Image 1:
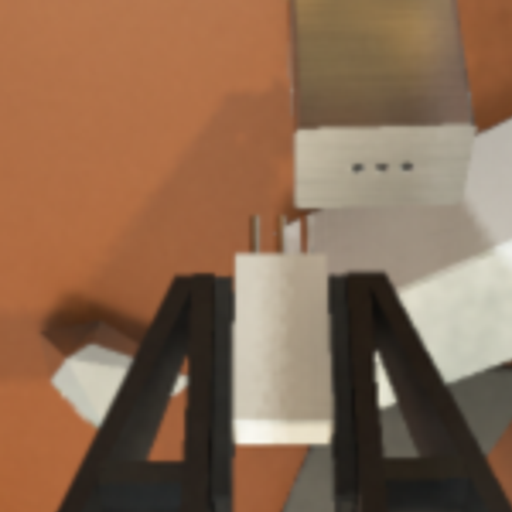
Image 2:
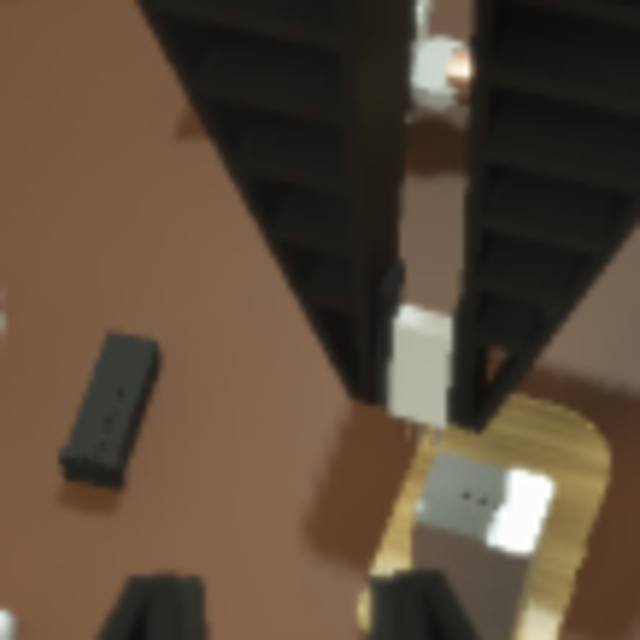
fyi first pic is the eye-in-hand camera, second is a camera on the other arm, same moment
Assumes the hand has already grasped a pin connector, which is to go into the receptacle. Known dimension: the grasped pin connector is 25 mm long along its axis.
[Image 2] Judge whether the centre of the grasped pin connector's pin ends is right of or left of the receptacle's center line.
Left
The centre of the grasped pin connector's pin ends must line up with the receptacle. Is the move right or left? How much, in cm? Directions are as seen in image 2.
1.01 cm right
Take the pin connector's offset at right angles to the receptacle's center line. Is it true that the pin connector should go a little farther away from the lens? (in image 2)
No
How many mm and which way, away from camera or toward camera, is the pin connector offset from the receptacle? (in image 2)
4.7 mm away from the camera.
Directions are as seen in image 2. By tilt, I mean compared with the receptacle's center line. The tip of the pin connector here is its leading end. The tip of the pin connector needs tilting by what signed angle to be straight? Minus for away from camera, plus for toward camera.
-5.8°
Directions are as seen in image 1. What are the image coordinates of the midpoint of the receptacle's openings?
[382, 168]
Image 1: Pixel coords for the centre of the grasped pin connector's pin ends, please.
[279, 218]
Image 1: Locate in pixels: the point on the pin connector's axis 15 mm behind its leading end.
[281, 338]
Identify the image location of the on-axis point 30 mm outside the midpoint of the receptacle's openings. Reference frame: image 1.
[405, 424]
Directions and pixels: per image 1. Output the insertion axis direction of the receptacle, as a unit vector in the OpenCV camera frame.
[-0.03, -0.84, 0.54]
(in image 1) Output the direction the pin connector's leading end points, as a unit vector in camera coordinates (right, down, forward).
[-0.01, -0.78, 0.62]
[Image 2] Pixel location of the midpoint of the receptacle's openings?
[482, 500]
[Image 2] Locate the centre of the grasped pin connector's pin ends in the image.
[419, 440]
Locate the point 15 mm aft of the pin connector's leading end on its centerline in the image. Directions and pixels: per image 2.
[424, 371]
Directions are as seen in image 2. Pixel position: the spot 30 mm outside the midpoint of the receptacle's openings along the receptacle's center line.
[497, 383]
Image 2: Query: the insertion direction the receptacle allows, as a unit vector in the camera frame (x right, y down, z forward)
[0.03, 0.46, 0.89]
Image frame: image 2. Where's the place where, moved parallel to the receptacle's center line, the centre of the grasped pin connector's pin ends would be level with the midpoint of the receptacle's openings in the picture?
[418, 468]
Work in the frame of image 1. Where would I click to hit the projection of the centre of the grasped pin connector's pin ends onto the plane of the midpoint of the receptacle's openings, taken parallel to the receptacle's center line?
[277, 156]
